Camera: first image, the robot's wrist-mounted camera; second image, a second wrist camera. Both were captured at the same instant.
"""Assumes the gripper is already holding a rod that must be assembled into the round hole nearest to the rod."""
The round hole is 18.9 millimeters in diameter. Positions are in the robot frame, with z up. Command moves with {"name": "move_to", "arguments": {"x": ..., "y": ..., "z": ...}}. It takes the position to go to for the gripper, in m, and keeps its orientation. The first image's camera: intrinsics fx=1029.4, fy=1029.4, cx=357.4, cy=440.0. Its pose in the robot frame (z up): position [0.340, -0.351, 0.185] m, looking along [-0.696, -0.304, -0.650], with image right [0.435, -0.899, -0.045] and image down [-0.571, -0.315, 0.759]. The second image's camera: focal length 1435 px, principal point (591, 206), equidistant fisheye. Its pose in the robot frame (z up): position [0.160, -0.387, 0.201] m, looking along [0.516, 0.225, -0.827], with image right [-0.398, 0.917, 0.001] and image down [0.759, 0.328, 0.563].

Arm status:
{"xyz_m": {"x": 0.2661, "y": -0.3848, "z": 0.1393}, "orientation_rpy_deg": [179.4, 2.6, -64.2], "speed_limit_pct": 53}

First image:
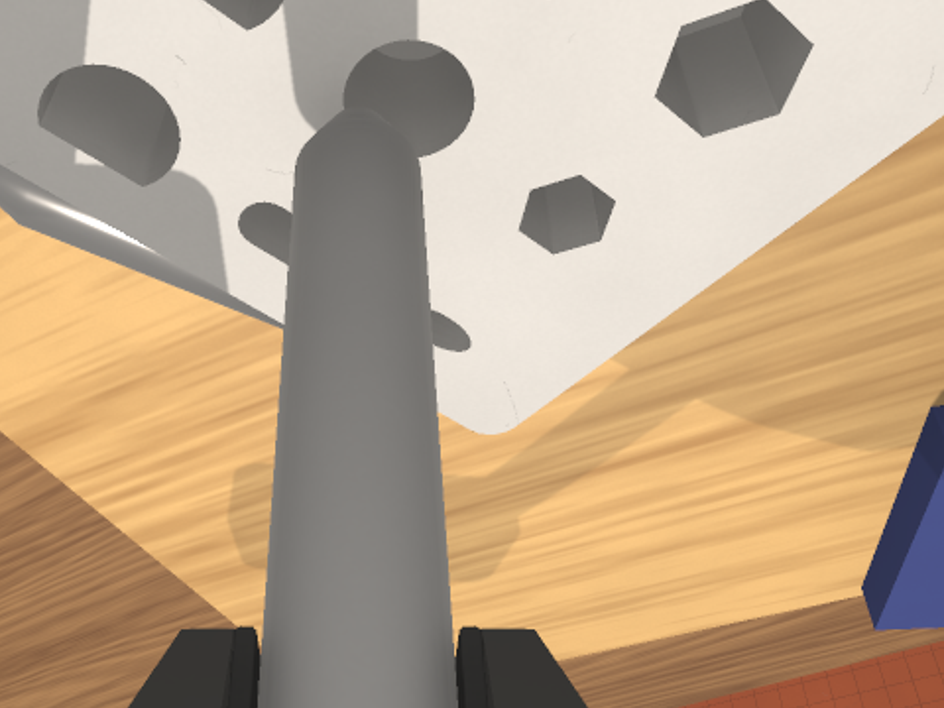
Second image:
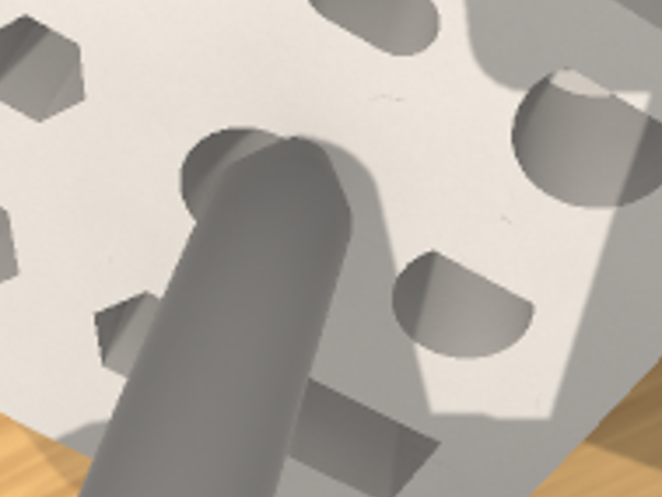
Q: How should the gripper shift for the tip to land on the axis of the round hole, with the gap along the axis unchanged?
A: {"name": "move_to", "arguments": {"x": 0.2731, "y": -0.3894, "z": 0.1393}}
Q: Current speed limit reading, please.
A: 53%
